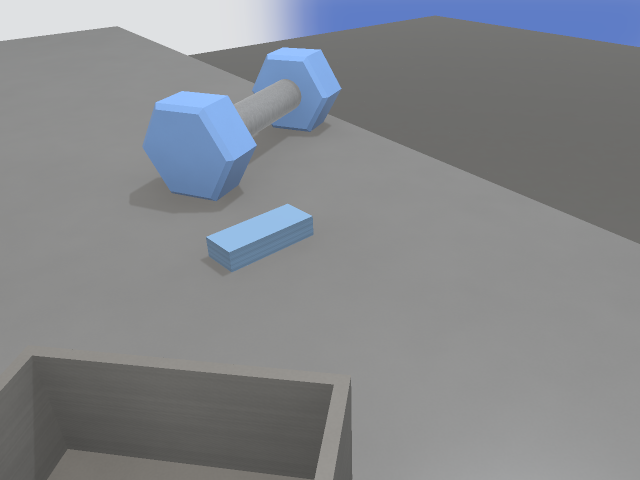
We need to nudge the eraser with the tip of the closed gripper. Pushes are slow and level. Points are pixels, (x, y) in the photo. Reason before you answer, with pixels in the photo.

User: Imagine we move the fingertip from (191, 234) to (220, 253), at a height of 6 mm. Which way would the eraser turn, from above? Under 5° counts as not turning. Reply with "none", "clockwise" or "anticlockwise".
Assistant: Center of mass: (261, 235)
Looking along the push, its line passes 25 mm right of the center of mass.
Pushing on the right turns it counterclockwise.
Answer: anticlockwise
